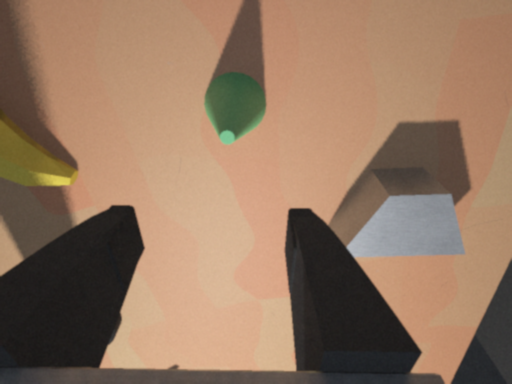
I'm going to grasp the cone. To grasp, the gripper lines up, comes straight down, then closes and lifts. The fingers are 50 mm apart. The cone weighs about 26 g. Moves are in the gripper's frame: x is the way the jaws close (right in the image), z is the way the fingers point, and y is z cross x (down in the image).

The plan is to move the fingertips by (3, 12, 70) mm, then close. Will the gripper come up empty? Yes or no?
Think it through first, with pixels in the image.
Open fingertips: (192, 166) and (279, 167)
Their height above the table: 41 mm
Way in: clear.
Between the pads: nothing. They close 7 mm to the side of it.
Answer: Yes

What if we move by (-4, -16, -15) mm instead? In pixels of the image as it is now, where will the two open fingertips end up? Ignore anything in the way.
(95, 218) and (280, 221)

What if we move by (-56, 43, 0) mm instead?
(28, 303) and (146, 305)
